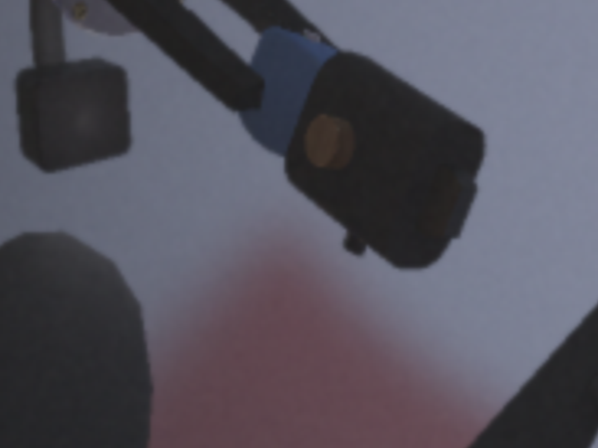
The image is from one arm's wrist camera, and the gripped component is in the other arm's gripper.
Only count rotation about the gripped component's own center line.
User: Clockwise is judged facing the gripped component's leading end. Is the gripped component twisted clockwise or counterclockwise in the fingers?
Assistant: Clockwise
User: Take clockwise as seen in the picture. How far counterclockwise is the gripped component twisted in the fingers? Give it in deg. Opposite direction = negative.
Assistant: -19
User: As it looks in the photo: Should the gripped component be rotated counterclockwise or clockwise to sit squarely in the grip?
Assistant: Counterclockwise
